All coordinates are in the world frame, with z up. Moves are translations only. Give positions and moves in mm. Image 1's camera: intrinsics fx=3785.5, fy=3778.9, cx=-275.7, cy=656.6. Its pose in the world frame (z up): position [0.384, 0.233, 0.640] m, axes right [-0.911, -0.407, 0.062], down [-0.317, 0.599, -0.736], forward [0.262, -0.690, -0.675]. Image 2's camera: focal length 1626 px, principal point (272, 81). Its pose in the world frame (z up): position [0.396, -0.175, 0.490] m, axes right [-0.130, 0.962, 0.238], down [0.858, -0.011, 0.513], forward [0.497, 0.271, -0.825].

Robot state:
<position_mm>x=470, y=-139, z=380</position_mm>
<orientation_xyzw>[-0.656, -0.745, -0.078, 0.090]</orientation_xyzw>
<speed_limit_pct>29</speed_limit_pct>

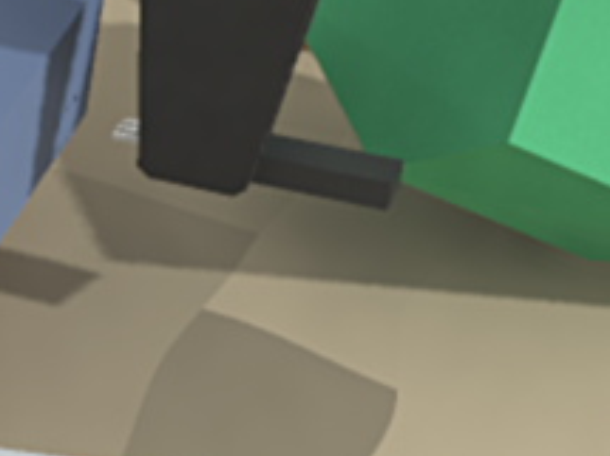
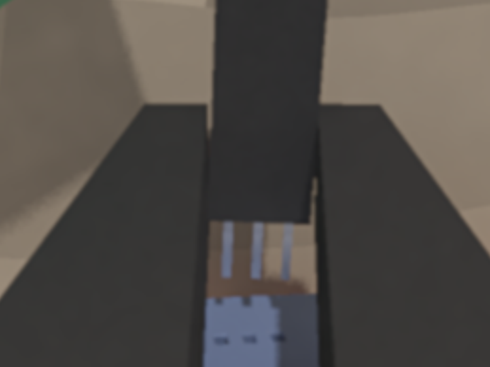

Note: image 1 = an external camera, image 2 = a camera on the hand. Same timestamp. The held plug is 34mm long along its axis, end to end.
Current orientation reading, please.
[-0.656, -0.745, -0.078, 0.090]
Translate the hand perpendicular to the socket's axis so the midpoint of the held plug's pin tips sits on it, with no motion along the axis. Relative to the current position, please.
x=0, y=0, z=1
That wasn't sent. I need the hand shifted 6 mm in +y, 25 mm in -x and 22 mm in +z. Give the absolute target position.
x=445, y=-133, z=402
